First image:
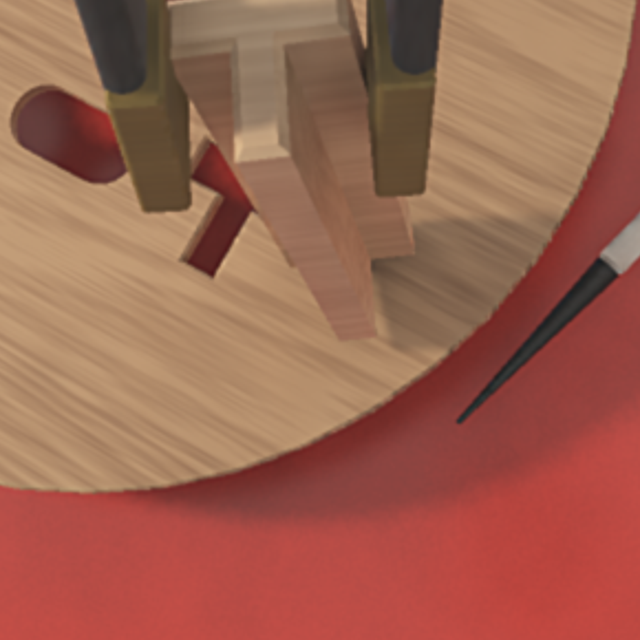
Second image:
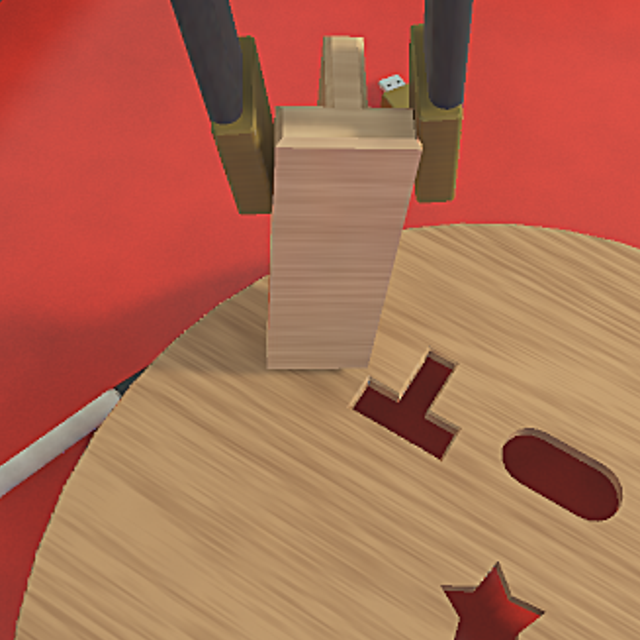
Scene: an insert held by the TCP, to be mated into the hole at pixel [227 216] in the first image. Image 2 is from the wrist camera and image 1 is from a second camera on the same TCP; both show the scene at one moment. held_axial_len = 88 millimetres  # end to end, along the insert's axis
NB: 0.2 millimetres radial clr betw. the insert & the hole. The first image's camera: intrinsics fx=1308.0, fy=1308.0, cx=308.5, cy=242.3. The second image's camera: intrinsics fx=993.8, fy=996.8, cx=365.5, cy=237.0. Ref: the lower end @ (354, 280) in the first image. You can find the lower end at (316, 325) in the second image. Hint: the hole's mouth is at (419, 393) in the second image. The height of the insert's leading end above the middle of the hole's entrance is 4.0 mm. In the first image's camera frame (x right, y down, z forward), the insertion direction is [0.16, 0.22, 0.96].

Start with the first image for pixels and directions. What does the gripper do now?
Tilt the insert's upper end 6° down in the image, pivoting on its lower end. Roll it 34° clockwise, as seen from its upper end. Shift the insert 25 mm left and 14 mm up in the image. Then guide it straight in.
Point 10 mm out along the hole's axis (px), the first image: (215, 202)
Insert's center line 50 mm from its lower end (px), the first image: (308, 181)
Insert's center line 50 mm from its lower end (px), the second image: (330, 211)
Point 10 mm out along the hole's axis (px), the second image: (425, 371)
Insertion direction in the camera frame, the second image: [-0.09, 0.60, 0.80]
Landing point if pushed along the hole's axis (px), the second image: (315, 334)
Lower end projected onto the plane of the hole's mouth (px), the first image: (357, 284)
